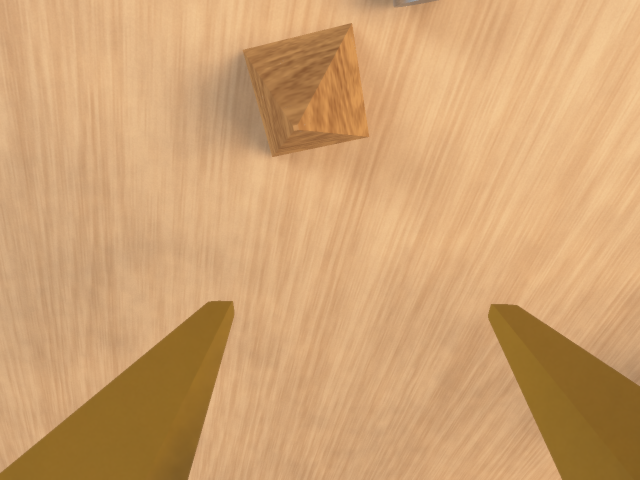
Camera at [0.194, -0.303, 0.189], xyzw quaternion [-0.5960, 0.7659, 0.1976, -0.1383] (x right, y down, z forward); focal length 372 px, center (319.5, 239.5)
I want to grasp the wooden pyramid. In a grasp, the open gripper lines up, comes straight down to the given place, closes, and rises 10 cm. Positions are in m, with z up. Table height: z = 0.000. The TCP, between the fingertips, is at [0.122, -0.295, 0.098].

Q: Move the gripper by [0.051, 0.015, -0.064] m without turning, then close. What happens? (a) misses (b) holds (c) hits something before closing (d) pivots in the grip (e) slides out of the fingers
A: b

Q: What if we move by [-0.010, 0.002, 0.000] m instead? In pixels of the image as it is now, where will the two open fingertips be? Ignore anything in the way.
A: [237, 331] and [483, 334]

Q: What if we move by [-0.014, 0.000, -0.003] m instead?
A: [250, 332] and [487, 336]
